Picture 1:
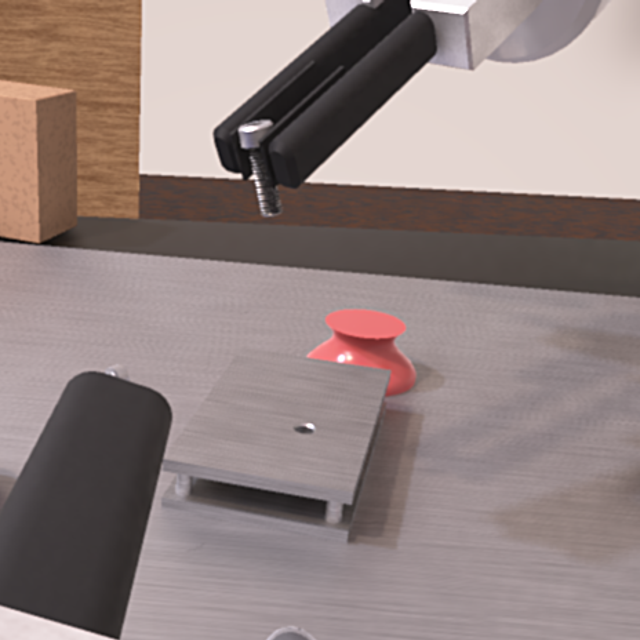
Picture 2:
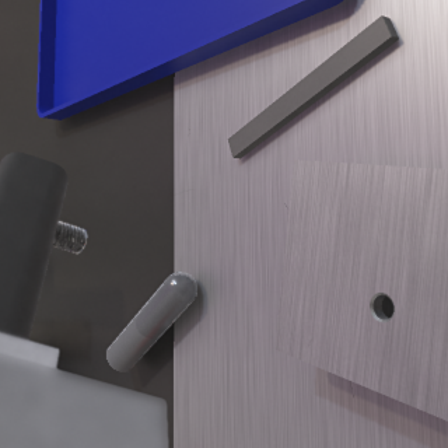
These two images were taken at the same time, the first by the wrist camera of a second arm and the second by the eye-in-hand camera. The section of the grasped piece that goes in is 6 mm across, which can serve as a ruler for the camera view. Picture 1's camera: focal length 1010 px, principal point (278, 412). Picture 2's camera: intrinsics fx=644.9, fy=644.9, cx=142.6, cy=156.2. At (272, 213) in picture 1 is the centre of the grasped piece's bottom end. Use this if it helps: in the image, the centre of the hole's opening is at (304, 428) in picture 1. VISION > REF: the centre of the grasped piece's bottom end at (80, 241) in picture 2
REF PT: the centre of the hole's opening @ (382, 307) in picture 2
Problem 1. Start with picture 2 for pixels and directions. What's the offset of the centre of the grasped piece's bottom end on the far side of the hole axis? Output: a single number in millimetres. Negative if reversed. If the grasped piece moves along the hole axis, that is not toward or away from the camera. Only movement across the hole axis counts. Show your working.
Picture 2: leading end at (80, 241), hole at (382, 307)
Picture 1: leading end at (272, 213), hole at (304, 428)
Let g be the gap along the axis, d the offset away from picture 2's camera, and s the offset downward in picture 2
s ≈ -15.9 mm
In picture 2 it looks 62.6 mm out along the axis: 0.6 g + 0.8 d + 0.06 s = 62.6
In picture 1 it looks 57.8 mm out along the axis: 0.9 g - 0.44 d + 0.02 s = 57.8
Solving: g = 75.7 mm, d = 22.7 mm
Answer: +22.7
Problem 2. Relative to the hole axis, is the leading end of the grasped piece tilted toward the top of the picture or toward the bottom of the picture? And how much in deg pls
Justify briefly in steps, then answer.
Leading end at (80, 241)
10 mm back along its center line: (42, 228)
If it were straight, that would be at (40, 240)
The difference has a component of 11.8 px toward the top of the picture
At about 4.57 px/mm, that's 11.8 / 4.57 = 2.6 mm
Its back end leans asin(2.6 / 10) = 15° that way, so its leading end points toward the bottom of the picture
Answer: Down, 15°
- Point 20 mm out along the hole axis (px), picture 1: (310, 372)
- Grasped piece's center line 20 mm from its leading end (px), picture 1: (258, 140)
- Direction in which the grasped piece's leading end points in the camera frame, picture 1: [0.18, 0.89, 0.42]
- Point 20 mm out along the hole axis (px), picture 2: (329, 309)
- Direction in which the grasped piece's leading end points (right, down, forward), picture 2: [0.81, 0.35, 0.47]
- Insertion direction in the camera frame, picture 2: [0.84, 0.10, 0.54]
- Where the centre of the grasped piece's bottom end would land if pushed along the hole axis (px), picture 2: (312, 248)
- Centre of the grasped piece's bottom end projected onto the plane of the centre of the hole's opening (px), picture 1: (253, 457)
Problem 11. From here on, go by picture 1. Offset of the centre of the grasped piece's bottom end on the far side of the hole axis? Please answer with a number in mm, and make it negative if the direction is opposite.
-22.9
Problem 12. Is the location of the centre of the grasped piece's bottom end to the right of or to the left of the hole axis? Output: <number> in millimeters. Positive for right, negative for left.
-15.3
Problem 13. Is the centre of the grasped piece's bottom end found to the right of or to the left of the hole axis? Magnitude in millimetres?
Left, 15.3 mm
